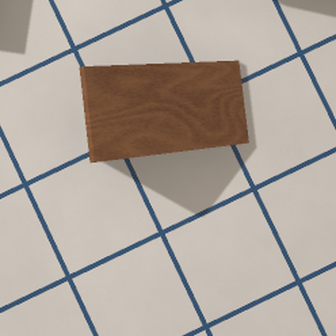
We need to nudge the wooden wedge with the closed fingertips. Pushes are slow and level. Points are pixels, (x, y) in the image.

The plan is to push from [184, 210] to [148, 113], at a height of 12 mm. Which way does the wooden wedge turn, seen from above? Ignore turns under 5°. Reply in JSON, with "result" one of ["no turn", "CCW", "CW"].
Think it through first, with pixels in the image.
In the image, it goes mostly up.
The center of mass is at [147, 111].
The push's line passes through the center of mass.
Pushing up, through the center of mass, slides it with almost no turn.
Answer: {"result": "no turn"}
